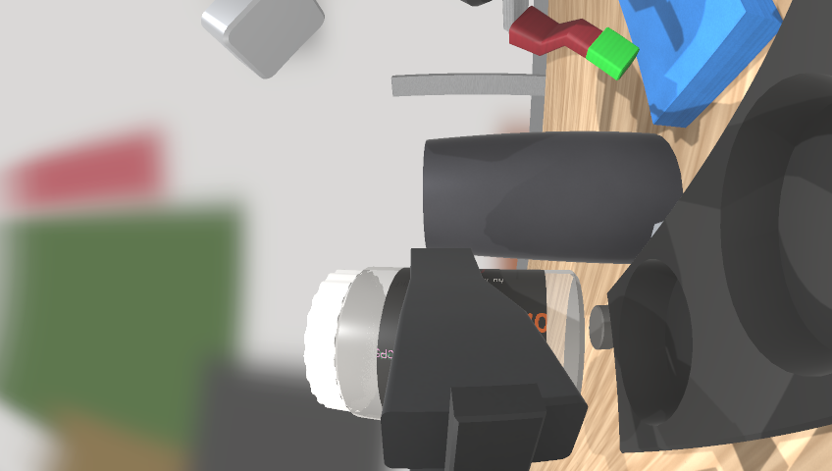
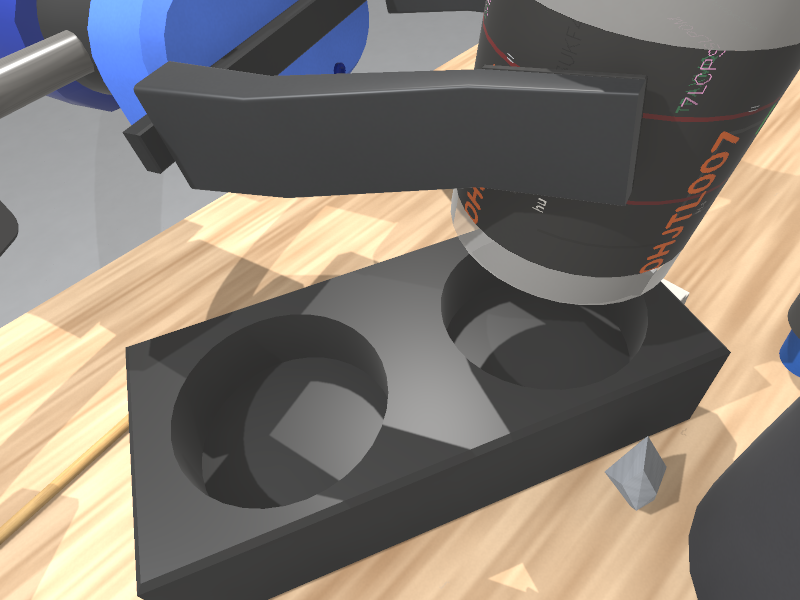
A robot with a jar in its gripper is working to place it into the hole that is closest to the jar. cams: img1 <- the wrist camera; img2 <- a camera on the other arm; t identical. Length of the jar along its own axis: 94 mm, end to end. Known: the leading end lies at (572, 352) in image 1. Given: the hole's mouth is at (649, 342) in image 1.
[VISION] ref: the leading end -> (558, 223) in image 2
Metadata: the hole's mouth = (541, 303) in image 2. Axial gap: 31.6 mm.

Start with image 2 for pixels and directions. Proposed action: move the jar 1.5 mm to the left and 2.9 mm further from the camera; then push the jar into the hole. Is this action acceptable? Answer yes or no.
No. That move goes the wrong way. Swing the jar's rear end 9° to the left, pivoting on its leading end. Shift the jar 1.5 mm to the left and 2.9 mm nearer to the camera. Then slide it straight in.
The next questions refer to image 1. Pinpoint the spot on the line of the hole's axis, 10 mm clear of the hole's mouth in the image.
(626, 344)
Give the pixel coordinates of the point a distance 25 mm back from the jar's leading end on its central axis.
(507, 350)
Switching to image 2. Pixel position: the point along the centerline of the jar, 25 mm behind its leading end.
(587, 149)
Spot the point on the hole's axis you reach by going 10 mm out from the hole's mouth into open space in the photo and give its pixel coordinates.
(544, 282)
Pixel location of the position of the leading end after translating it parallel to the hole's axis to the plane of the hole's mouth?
(546, 297)
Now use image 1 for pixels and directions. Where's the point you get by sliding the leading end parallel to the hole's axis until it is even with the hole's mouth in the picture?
(646, 348)
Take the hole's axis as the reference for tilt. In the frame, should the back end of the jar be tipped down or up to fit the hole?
down
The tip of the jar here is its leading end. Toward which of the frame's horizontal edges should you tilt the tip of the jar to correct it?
Toward the top edge
